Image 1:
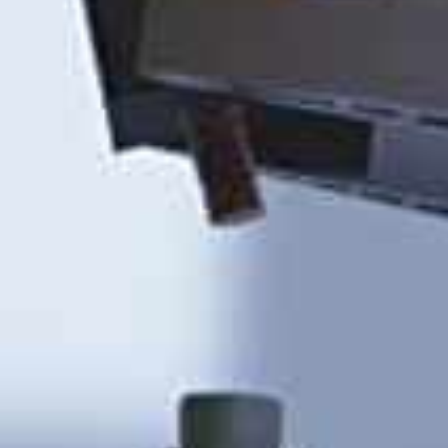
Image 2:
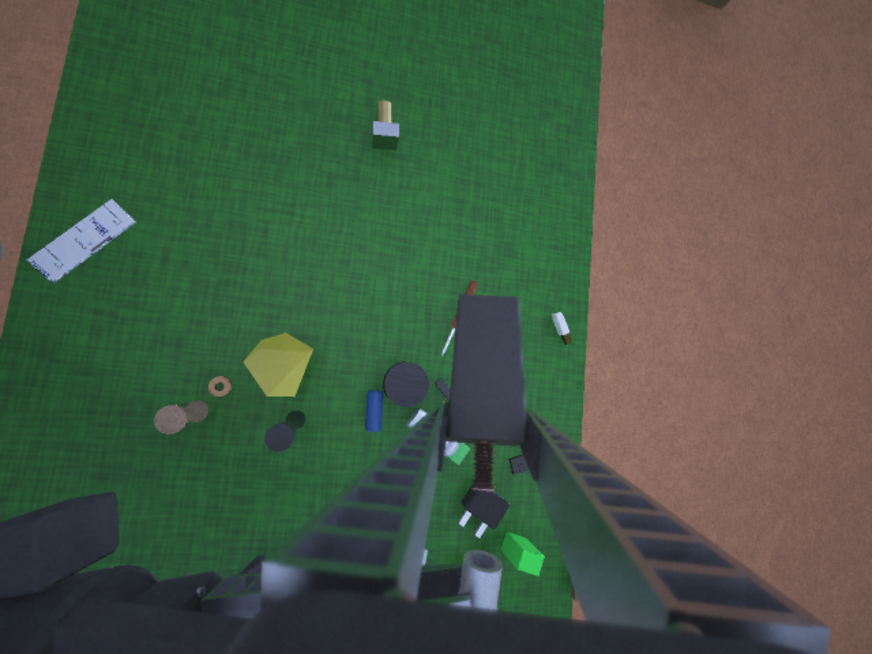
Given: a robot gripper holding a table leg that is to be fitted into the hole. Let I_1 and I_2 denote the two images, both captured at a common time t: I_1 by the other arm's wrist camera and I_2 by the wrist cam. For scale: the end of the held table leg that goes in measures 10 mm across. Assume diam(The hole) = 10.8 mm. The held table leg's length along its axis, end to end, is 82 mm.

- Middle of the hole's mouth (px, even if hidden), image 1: (230, 400)
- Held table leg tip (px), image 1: (238, 220)
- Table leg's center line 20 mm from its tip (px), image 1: (206, 103)
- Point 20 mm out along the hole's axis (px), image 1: (235, 275)
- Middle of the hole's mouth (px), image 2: (483, 560)
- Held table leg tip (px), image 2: (483, 490)
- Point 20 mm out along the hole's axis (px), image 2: (490, 511)
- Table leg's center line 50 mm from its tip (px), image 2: (485, 372)
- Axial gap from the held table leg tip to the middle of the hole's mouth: 27.9 mm
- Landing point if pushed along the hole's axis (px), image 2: (473, 558)
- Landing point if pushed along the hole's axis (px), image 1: (231, 396)
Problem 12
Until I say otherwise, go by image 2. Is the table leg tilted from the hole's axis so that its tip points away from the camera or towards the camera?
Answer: Towards
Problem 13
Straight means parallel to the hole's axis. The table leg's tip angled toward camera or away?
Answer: toward
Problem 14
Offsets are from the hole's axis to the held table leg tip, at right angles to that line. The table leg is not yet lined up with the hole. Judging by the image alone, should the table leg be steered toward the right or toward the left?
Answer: Toward the right
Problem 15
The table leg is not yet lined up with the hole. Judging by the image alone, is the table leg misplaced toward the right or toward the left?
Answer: Toward the left
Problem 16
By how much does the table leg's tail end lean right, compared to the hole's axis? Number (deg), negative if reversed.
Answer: -8
